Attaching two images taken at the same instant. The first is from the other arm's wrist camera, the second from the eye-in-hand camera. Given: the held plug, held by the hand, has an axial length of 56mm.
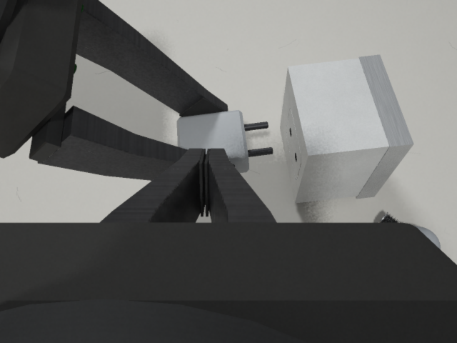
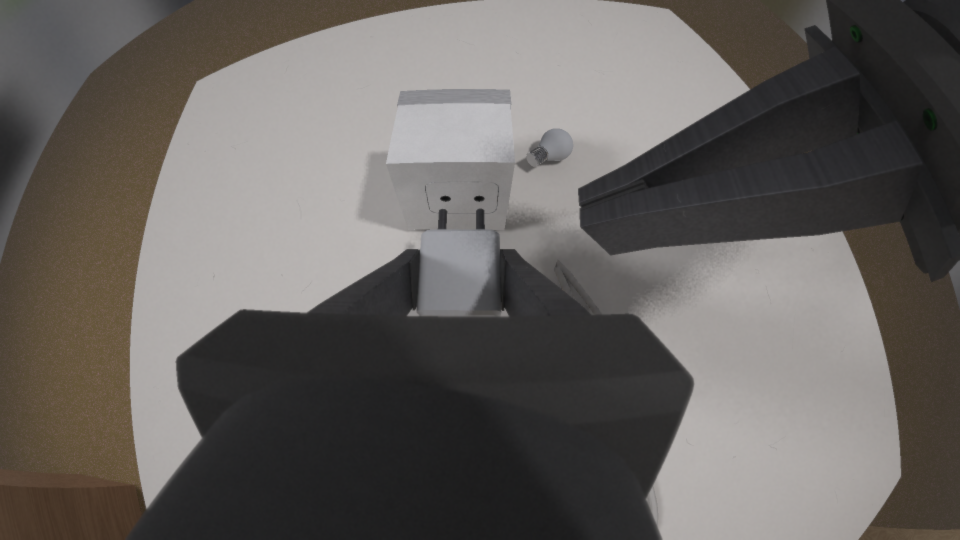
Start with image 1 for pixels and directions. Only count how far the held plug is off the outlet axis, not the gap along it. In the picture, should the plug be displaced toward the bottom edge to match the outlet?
Yes
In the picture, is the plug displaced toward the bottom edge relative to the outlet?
No
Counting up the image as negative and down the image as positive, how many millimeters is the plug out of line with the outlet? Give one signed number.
-6 mm
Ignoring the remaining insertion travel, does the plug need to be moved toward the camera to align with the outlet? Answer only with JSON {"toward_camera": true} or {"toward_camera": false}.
{"toward_camera": false}
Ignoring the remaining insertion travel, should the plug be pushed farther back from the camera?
Yes.
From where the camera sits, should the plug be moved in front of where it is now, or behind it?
behind
